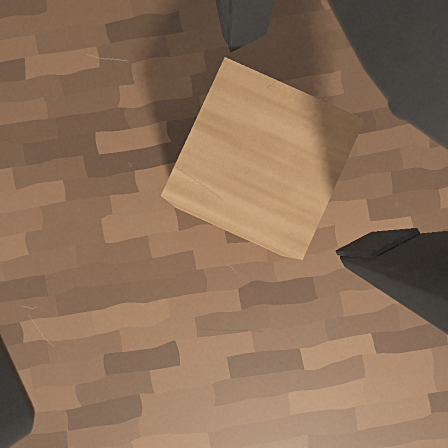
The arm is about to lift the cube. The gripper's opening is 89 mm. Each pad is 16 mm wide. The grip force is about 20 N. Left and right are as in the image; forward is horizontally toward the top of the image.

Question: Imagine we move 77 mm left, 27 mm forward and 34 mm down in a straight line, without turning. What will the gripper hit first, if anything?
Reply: The cube
